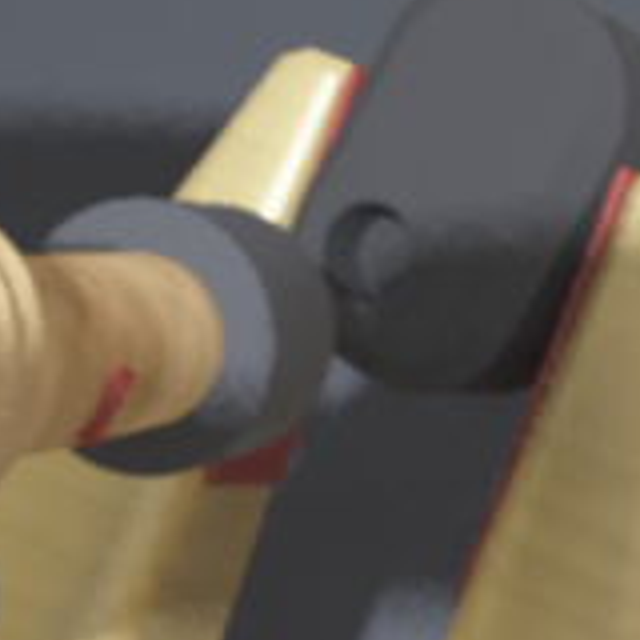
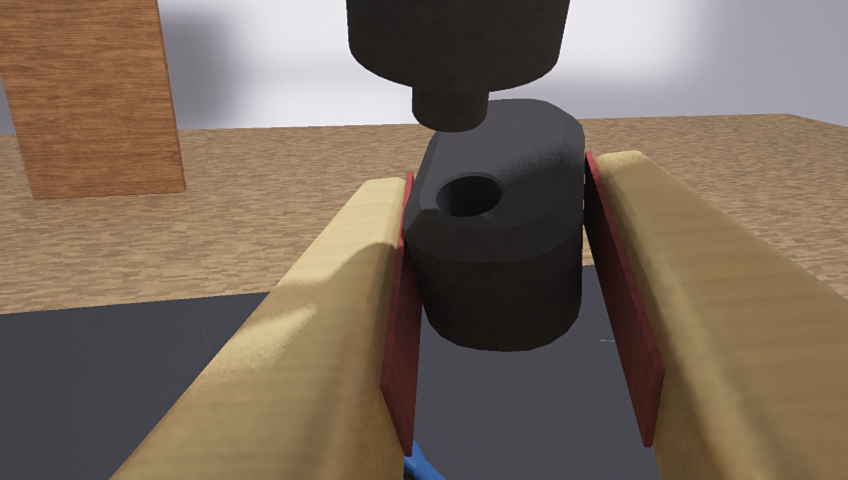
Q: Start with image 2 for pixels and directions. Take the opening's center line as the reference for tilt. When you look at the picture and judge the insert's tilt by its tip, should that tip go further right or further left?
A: The tip should go further right.
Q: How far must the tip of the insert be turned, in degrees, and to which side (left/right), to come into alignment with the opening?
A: 11 degrees, right
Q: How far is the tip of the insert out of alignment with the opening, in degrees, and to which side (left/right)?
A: 11 degrees, left
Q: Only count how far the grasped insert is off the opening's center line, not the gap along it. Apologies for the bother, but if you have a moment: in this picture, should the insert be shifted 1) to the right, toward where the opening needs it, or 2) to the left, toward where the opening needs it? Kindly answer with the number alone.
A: 1
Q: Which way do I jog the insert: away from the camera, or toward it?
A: away
